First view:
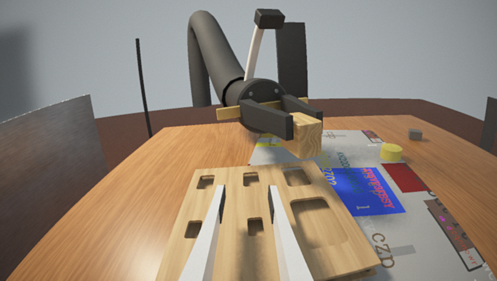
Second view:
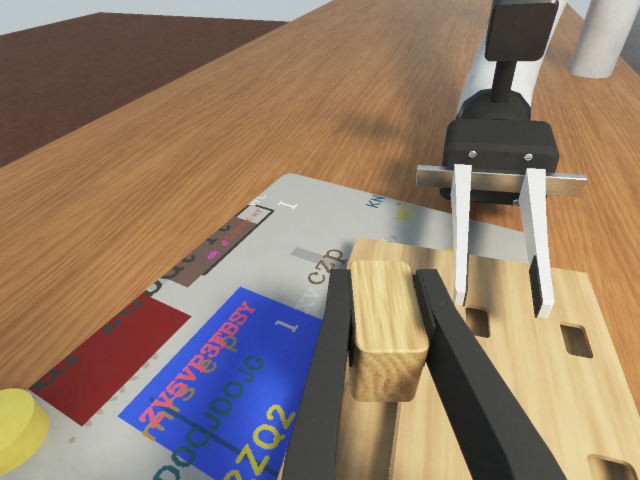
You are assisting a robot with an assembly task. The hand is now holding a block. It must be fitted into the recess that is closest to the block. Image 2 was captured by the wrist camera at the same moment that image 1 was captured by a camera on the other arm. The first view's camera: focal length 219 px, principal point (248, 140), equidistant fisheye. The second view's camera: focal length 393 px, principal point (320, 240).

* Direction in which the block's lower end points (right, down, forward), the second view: [0.00, 0.78, 0.62]
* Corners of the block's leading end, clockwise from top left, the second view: (346, 312), (397, 312), (415, 401), (352, 401)
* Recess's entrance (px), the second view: (364, 431)
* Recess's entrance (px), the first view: (295, 174)
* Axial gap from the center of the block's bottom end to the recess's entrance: 0.0358 m
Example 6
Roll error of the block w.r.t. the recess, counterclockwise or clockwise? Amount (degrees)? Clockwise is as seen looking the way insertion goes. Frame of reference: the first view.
Counterclockwise, 15°
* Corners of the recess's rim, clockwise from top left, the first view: (281, 166), (301, 164), (312, 183), (288, 186)
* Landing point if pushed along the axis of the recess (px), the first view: (298, 181)
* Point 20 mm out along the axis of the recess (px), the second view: (367, 407)
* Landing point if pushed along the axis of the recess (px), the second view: (371, 399)
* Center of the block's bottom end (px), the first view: (299, 149)
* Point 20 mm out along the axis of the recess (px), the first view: (296, 157)
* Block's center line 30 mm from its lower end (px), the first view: (299, 118)
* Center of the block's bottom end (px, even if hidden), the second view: (377, 352)
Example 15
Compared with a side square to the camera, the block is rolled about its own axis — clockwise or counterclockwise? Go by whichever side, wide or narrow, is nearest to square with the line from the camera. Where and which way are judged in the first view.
Counterclockwise
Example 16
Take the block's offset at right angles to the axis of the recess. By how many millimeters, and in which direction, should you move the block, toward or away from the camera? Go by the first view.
14.6 mm away from the camera
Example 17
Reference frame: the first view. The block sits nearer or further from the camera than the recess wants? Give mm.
Nearer, 14.6 mm.
